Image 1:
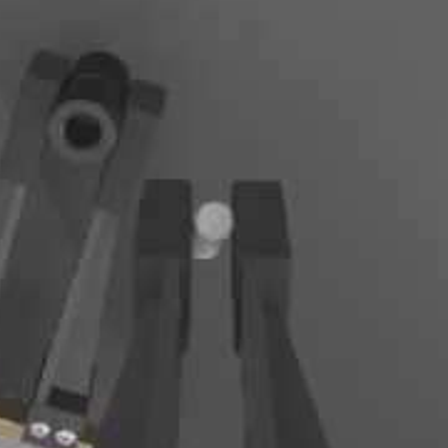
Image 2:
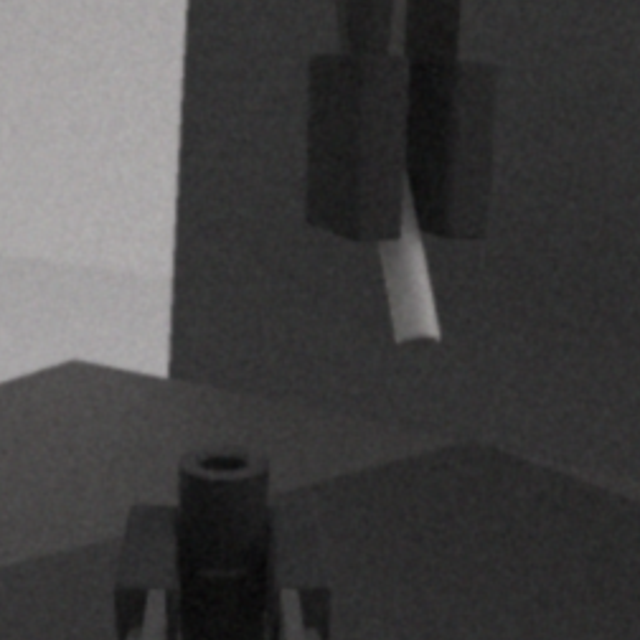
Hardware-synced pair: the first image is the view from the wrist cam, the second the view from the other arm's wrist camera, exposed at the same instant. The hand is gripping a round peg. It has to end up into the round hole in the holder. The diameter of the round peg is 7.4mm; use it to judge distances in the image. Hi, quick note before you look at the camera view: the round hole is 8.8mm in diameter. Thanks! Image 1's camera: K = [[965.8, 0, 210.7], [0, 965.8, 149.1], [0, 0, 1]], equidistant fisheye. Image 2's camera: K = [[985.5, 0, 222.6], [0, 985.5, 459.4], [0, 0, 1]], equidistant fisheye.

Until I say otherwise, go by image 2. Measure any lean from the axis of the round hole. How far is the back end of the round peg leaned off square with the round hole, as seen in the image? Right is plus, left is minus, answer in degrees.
-10°
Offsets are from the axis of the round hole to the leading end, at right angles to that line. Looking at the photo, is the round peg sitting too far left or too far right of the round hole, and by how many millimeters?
Too far right, 33.7 mm
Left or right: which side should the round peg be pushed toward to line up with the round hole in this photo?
left
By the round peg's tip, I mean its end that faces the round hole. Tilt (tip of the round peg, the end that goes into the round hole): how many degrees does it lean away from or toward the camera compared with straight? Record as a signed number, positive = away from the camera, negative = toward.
-33°
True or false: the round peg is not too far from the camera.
True
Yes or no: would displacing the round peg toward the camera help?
No
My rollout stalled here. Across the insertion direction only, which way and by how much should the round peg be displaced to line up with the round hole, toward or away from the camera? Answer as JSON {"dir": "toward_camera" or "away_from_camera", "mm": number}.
{"dir": "away_from_camera", "mm": 3.1}
